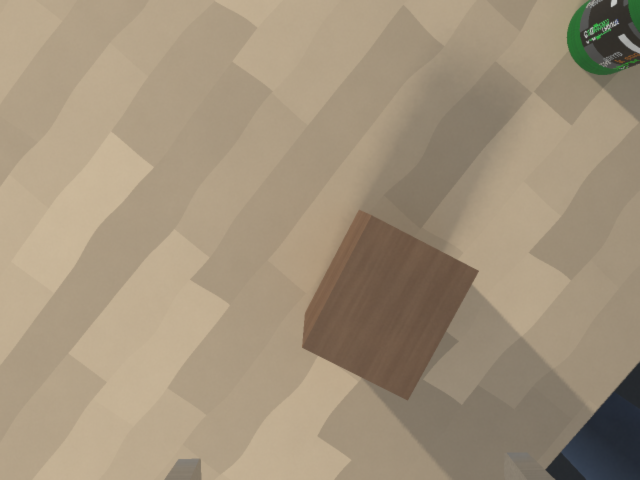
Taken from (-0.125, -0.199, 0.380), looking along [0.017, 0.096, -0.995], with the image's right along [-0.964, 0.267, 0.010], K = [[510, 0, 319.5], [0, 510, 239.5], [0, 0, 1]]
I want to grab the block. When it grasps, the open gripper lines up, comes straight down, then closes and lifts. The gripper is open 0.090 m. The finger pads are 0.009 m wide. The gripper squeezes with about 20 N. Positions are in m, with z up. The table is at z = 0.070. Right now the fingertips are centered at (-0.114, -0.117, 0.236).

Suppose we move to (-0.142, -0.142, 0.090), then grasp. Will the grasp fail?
No
